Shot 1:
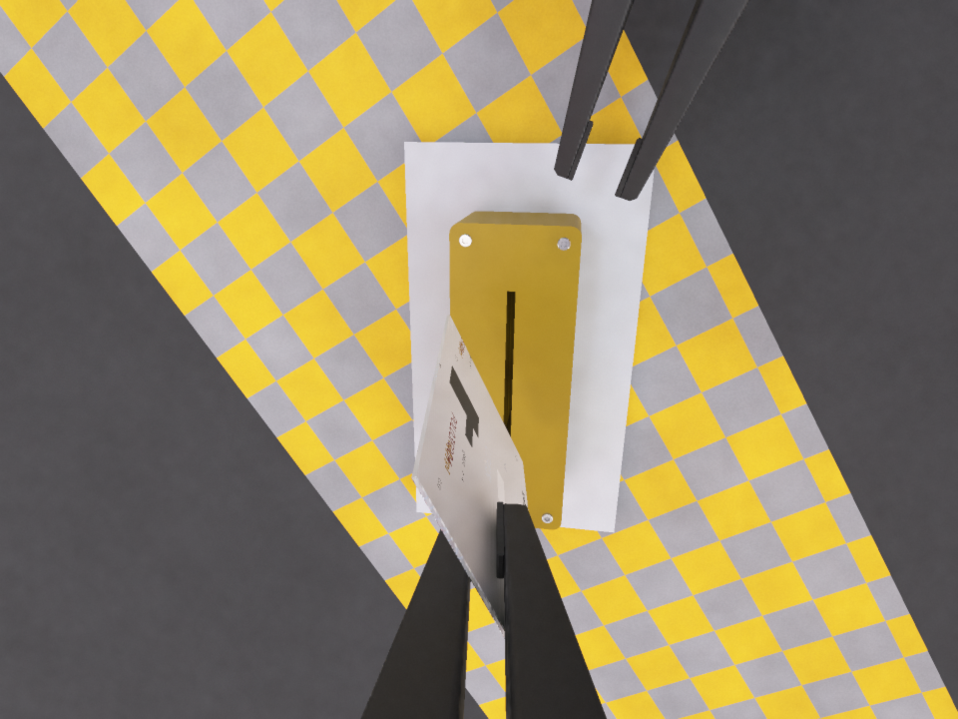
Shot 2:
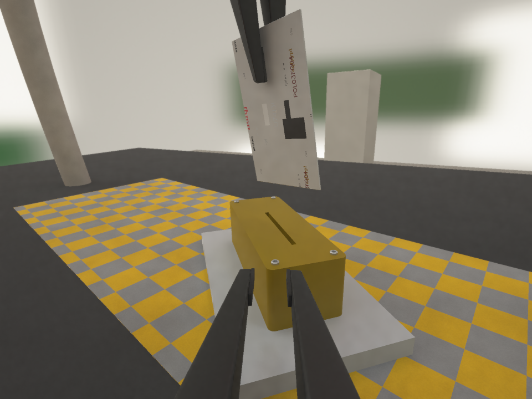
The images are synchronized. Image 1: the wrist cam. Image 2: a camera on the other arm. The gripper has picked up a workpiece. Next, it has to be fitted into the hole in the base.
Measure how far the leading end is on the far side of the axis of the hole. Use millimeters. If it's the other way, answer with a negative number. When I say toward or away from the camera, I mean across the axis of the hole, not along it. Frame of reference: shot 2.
-1.8
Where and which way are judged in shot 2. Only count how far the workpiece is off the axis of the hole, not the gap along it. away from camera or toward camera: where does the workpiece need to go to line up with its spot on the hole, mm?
away from camera, 1.8 mm
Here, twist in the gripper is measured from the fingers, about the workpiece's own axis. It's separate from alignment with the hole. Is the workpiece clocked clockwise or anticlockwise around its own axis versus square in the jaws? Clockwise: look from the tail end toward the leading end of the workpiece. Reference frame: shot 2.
anticlockwise
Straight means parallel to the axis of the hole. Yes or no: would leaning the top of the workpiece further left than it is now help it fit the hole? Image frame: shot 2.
no
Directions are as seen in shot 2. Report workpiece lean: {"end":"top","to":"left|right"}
{"end":"top","to":"left"}
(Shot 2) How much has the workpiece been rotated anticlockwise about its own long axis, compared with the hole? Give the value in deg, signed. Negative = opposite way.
+25
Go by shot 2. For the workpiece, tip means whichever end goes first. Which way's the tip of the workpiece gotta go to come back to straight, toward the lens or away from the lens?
Toward
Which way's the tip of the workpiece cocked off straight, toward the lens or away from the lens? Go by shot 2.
Away
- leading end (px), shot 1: (486, 392)
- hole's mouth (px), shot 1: (508, 369)
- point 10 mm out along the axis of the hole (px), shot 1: (505, 380)
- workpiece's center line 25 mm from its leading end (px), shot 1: (486, 430)
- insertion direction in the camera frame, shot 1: [0.16, -0.35, 0.92]
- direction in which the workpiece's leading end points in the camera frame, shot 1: [0.01, -0.36, 0.93]
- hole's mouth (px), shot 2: (278, 226)
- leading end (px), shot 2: (285, 184)
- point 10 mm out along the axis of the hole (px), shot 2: (278, 211)
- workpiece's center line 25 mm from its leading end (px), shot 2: (279, 144)
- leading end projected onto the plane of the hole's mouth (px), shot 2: (285, 227)
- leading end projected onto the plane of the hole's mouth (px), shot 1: (498, 360)
